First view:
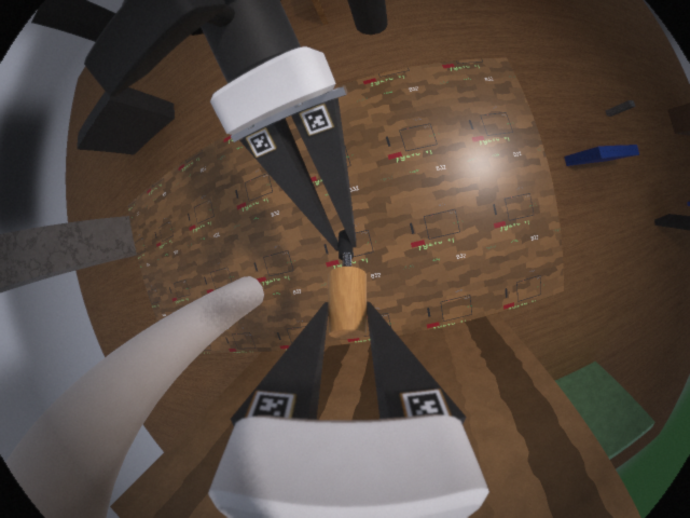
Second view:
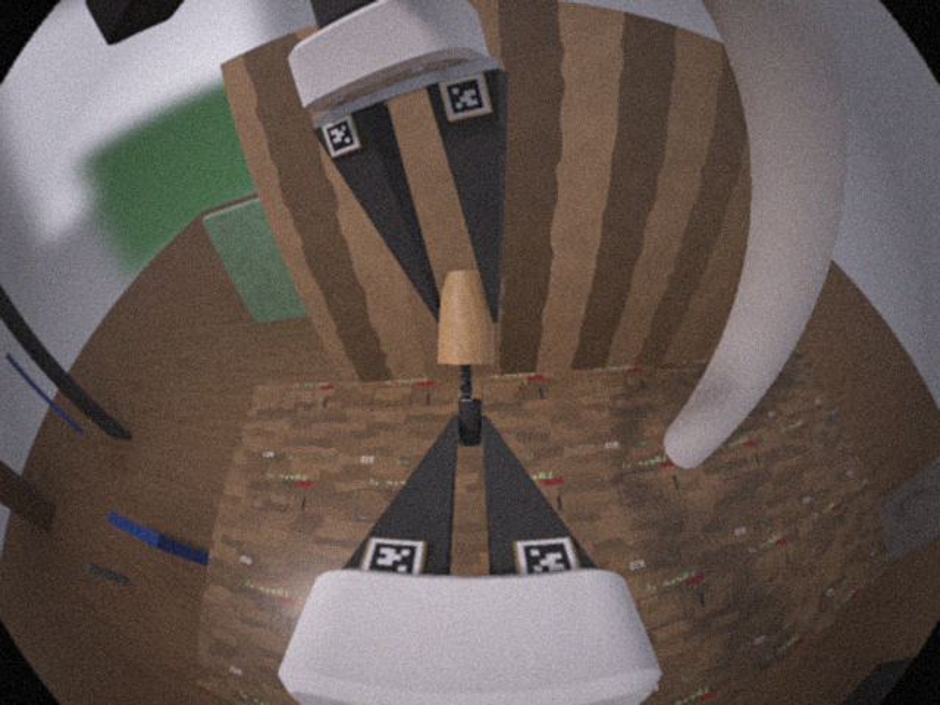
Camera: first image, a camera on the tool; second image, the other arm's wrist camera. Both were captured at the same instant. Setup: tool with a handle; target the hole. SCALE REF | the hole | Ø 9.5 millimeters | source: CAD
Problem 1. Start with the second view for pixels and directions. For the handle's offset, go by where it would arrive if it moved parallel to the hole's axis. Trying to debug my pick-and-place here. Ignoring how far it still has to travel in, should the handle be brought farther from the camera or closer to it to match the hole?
Farther

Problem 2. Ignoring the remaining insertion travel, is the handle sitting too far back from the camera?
No.

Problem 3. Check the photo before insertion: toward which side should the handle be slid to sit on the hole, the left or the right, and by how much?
The right, 2.1 mm
